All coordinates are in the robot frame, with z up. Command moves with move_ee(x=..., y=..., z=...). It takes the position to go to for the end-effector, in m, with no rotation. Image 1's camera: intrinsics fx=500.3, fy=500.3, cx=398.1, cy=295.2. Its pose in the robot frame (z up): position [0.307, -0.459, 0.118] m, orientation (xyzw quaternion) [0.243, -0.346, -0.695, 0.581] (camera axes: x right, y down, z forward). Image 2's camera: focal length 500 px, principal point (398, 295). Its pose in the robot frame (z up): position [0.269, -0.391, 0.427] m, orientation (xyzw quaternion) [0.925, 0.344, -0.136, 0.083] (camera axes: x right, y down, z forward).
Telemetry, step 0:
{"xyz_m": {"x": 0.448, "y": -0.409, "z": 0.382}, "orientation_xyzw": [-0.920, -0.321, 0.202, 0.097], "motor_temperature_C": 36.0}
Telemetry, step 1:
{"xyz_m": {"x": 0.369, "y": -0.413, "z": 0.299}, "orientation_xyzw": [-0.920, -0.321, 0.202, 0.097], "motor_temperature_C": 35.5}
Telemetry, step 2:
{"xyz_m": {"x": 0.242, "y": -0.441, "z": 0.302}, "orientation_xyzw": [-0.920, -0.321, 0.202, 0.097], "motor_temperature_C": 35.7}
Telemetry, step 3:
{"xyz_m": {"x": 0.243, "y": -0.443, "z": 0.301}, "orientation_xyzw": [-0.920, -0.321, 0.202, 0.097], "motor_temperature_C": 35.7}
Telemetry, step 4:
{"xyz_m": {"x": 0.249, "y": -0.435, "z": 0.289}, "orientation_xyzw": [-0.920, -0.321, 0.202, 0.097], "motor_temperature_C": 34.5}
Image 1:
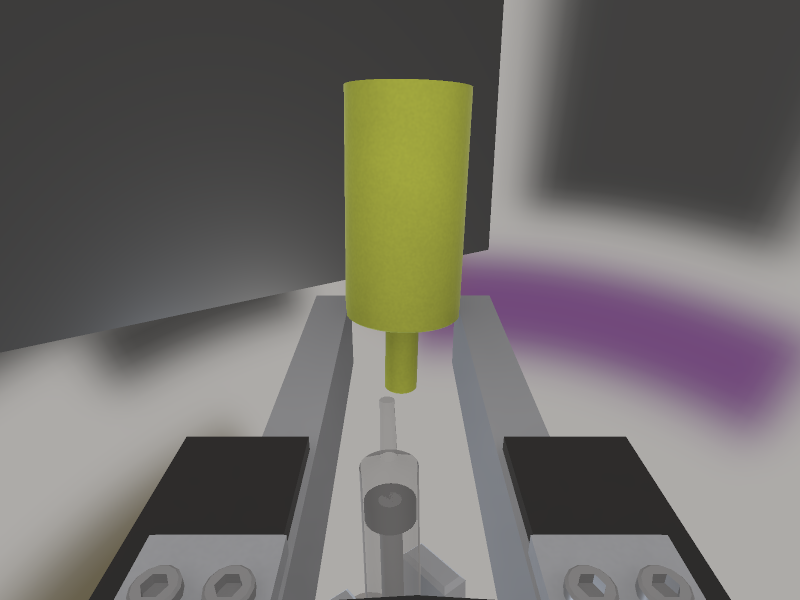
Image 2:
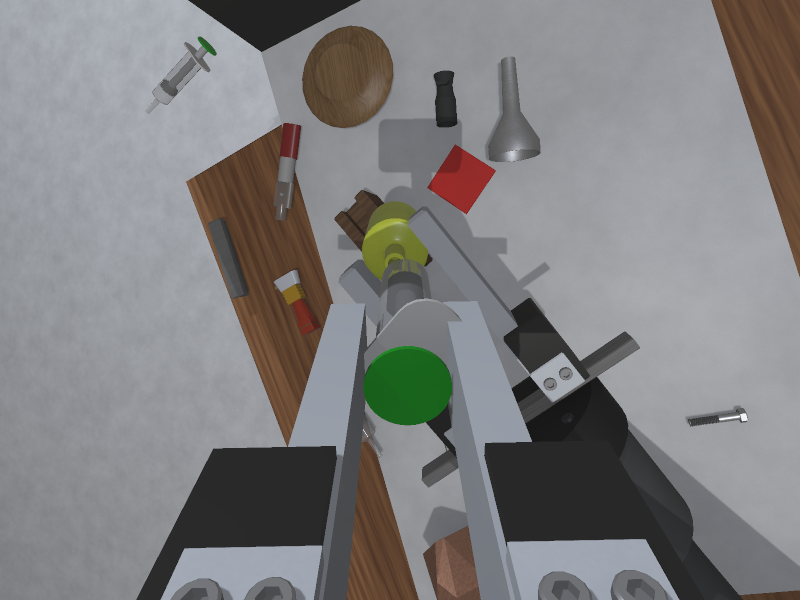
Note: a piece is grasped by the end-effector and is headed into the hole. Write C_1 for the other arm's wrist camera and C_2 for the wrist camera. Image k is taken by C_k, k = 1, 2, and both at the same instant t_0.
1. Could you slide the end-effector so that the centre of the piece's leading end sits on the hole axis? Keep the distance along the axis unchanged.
move_ee(x=0.247, y=-0.438, z=0.290)
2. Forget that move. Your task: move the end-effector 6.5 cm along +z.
move_ee(x=0.249, y=-0.435, z=0.354)
